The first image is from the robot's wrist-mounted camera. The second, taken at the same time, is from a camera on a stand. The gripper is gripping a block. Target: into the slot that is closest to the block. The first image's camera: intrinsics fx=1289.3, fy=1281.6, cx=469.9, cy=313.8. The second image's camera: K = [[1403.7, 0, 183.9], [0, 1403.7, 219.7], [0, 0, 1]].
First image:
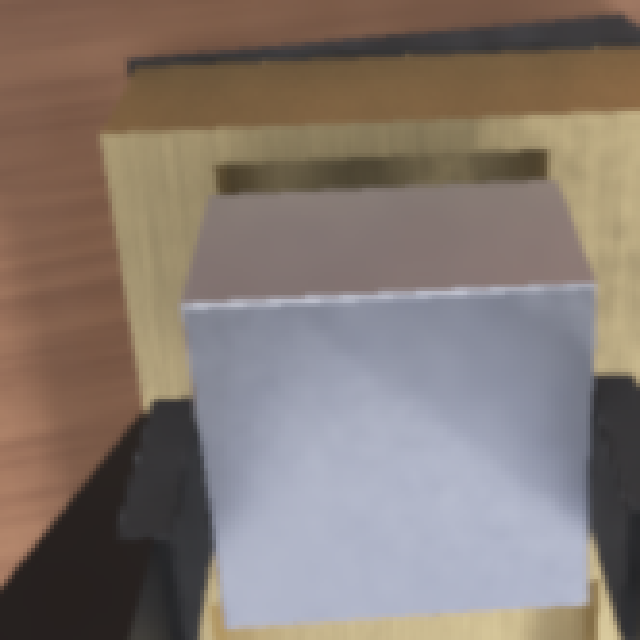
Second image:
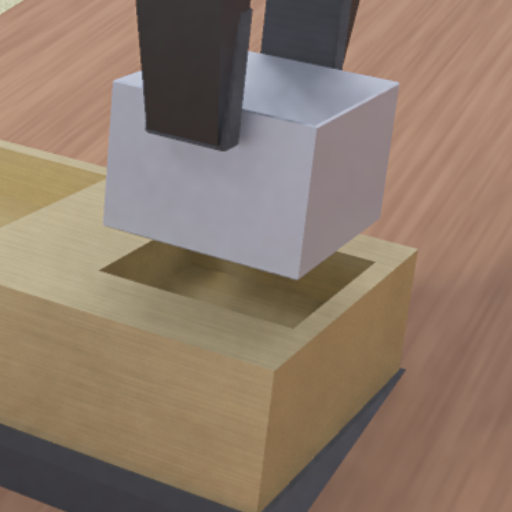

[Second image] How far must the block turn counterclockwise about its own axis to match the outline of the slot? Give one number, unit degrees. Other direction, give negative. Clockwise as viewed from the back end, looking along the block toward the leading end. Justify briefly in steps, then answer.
Across its leading end, its midline runs from [155, 199] to [341, 248]
Matched to the slot, that would run from [155, 199] to [341, 248]
So it's rolled about 0°
=> 0
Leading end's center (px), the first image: [392, 338]
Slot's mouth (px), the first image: [390, 304]
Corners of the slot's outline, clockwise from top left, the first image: [214, 164], [549, 149], [546, 428], [247, 446]
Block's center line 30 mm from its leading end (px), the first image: [398, 455]
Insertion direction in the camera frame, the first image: [-0.08, -0.46, 0.89]
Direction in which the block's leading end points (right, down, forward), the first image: [-0.08, -0.46, 0.89]
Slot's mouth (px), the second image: [241, 266]
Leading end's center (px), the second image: [245, 223]
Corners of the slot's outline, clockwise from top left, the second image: [97, 270], [198, 214], [376, 261], [293, 329]
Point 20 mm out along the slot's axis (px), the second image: [250, 182]
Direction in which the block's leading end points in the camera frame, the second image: [-0.09, 0.93, 0.35]
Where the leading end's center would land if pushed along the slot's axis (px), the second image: [240, 266]
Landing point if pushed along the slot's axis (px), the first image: [390, 305]
